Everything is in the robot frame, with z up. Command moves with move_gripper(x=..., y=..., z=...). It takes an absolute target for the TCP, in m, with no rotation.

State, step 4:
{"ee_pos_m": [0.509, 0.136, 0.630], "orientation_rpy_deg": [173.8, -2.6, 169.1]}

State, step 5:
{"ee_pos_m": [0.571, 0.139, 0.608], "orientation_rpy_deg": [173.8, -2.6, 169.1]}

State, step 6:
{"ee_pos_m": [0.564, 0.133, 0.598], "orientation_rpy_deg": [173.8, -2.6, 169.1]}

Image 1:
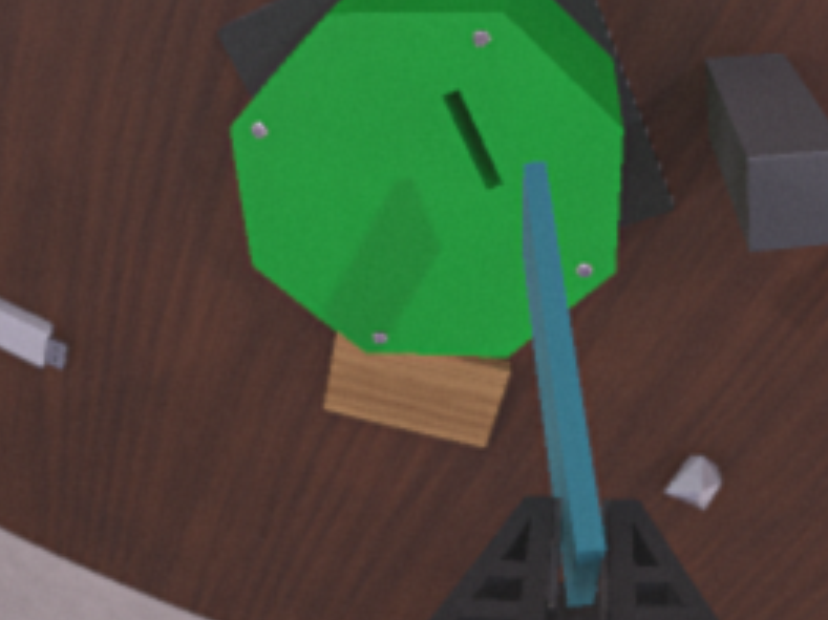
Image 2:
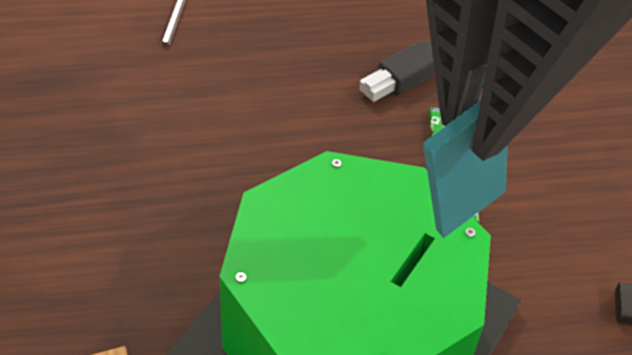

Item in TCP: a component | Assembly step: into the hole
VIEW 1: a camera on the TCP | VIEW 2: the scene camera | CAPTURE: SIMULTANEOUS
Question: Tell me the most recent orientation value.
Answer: [173.8, -2.6, 169.1]
